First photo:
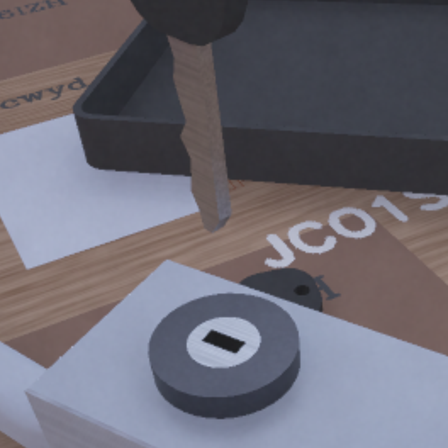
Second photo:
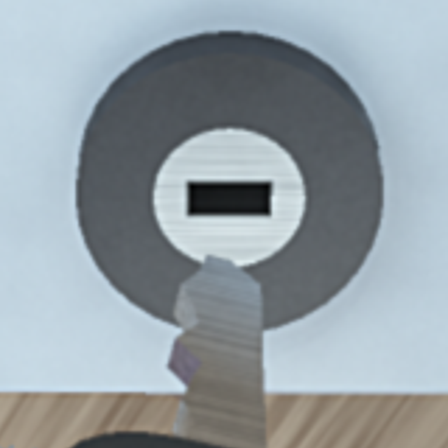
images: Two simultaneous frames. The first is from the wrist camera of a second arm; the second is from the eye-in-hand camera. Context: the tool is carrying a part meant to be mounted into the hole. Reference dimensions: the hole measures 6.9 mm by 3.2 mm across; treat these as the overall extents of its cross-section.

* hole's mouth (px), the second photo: (229,198)
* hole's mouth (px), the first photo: (223,341)
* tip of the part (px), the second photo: (214,271)
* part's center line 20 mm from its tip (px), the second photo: (214,408)
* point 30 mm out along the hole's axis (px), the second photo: (231,379)
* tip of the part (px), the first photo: (214,227)

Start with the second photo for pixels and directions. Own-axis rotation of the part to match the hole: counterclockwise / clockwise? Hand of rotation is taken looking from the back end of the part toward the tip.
counterclockwise

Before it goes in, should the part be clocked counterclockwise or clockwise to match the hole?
counterclockwise
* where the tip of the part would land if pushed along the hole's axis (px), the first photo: (228,327)
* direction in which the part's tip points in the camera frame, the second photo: [0.03, -0.46, 0.89]
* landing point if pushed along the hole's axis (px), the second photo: (215,161)
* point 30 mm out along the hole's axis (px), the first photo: (198,178)
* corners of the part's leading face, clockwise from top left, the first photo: (204,228), (216,221), (224,226), (212,233)
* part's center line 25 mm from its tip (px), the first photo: (189,54)
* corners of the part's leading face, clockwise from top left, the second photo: (206,254), (231,260), (223,288), (198,282)

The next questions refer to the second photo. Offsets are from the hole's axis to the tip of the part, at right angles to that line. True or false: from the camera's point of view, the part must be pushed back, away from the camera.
True

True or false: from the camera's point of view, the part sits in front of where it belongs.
True

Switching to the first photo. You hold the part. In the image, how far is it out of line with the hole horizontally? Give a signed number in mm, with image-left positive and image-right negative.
-1.2 mm

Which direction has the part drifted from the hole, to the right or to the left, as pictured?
It has drifted to the right.
